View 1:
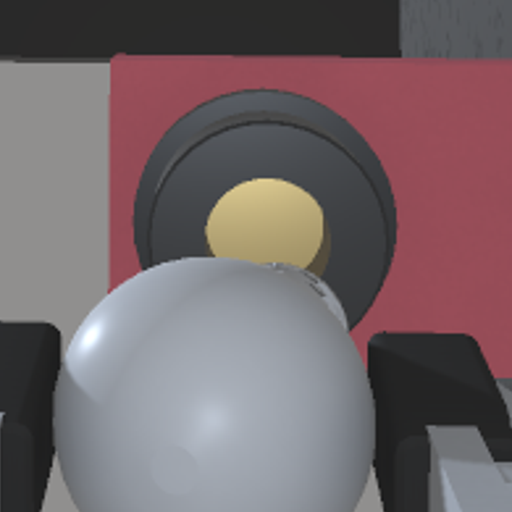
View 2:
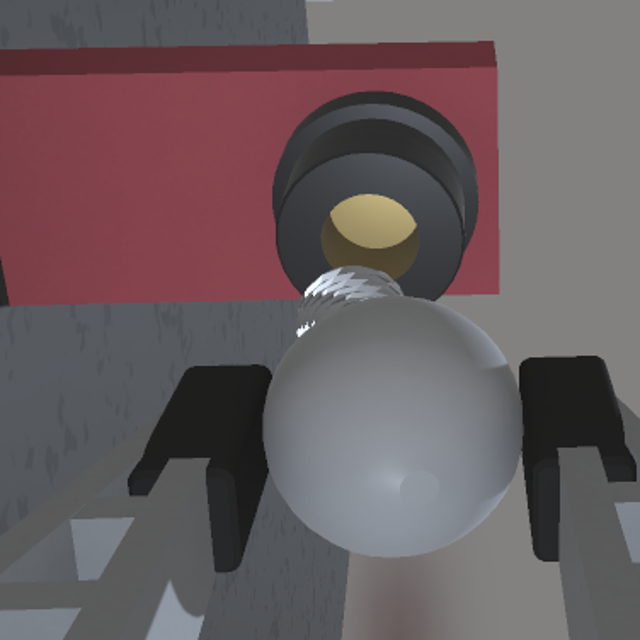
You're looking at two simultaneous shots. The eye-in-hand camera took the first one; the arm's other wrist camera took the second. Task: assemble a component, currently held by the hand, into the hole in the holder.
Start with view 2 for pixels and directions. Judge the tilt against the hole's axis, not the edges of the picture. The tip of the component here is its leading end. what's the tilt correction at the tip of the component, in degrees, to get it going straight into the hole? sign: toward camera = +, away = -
+6°
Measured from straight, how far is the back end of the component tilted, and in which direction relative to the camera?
6°, toward the camera
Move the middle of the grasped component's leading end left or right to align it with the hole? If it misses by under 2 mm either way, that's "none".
none
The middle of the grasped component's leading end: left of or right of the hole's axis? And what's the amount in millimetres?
Left, 0.9 mm
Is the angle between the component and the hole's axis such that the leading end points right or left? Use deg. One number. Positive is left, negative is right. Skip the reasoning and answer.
12
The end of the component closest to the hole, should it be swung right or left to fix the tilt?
It should be swung right.
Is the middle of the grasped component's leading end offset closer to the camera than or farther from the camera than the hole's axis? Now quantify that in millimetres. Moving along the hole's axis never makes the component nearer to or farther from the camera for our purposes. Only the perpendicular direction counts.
Closer, 3.2 mm
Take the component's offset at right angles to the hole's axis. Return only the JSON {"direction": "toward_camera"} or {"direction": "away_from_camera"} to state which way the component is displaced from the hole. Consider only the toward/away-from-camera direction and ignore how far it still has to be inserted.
{"direction": "toward_camera"}
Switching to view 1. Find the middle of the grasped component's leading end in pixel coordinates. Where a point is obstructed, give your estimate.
(280, 330)
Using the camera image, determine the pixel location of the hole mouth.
(267, 241)
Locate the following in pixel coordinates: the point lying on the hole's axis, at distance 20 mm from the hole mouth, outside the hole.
(274, 273)
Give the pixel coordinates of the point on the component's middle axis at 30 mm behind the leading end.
(199, 437)
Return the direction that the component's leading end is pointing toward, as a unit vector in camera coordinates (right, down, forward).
[0.31, -0.03, 0.95]
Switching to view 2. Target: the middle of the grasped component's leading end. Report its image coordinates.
(351, 315)
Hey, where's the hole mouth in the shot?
(370, 240)
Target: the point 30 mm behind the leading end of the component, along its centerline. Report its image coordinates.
(403, 447)
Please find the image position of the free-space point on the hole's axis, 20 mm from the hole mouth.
(360, 308)
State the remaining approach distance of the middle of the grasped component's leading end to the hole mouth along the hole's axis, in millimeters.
28.5 mm
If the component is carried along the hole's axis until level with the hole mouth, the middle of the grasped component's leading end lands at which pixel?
(366, 216)
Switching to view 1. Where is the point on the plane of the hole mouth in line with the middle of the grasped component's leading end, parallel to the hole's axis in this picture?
(270, 274)
